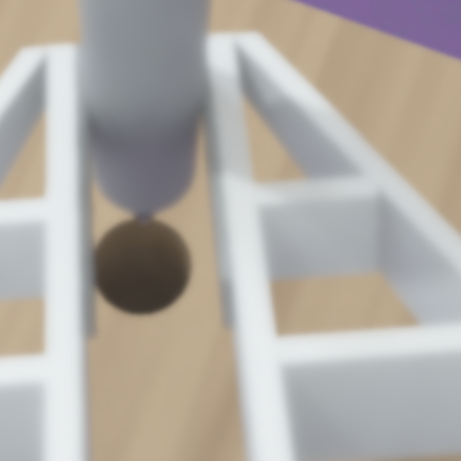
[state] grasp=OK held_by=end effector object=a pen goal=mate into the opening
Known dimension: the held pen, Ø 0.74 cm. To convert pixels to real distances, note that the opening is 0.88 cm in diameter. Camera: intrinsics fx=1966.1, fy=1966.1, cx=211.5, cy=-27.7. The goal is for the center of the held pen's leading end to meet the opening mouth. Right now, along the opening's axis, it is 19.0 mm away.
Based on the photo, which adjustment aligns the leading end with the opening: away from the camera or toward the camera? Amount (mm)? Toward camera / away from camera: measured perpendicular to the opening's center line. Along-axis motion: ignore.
1.8 mm away
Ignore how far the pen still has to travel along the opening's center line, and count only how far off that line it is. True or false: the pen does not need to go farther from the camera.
False
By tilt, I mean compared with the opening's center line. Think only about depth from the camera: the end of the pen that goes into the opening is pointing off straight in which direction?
Away from the camera
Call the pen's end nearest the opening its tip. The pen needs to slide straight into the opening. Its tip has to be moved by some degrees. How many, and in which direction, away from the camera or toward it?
3 degrees, toward the camera.
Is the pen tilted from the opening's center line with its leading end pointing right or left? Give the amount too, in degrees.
1° left
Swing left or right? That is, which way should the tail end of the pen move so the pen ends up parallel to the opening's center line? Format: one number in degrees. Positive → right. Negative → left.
-1
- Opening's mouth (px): x=141, y=266
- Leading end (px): x=144, y=218
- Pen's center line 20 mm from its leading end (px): x=144, y=142
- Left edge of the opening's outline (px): x=91, y=268
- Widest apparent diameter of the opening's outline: 101 px
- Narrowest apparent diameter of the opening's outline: 97 px
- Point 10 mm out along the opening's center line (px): x=140, y=231
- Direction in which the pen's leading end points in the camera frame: [-0.03, 0.38, 0.93]
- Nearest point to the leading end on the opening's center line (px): x=138, y=197
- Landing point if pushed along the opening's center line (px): x=146, y=285
